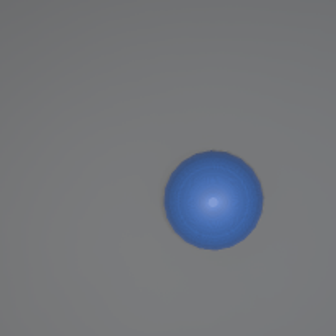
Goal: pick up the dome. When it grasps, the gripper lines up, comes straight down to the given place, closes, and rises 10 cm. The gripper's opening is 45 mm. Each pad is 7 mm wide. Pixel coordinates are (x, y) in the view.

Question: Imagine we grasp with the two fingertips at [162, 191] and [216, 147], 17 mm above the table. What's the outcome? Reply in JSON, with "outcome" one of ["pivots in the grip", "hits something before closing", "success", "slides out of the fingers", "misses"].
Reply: {"outcome": "slides out of the fingers"}
